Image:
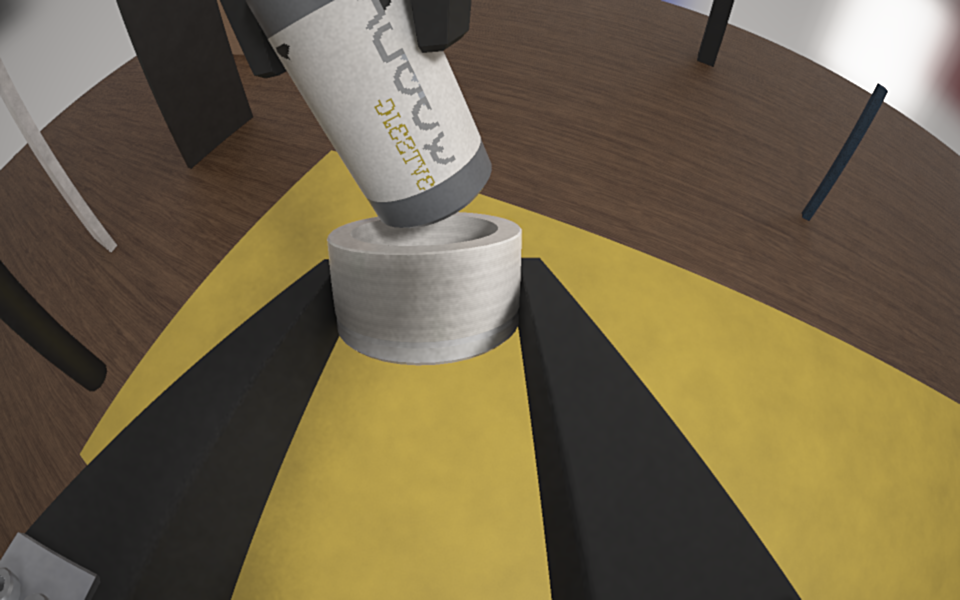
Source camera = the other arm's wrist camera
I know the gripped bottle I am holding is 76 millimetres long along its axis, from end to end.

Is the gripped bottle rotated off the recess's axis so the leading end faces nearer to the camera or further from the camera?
further
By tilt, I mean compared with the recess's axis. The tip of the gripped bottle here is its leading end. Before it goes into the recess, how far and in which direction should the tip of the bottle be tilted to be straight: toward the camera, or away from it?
24° toward the camera
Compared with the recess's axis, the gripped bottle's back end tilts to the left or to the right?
left
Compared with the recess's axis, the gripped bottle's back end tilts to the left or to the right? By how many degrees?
23° left
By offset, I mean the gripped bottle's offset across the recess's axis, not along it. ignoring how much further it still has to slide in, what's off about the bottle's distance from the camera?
it's too far
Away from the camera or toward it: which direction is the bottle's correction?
Toward the camera.
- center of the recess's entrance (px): [424, 227]
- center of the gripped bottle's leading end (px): [436, 192]
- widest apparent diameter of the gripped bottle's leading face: 107 px
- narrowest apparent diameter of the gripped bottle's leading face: 51 px
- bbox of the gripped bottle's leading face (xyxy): [388, 161, 486, 227]
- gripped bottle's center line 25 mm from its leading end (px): [390, 105]
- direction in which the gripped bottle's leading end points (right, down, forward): [0.35, 0.63, 0.69]
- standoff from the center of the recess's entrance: 7.2 mm
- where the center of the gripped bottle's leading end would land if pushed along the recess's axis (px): [436, 220]
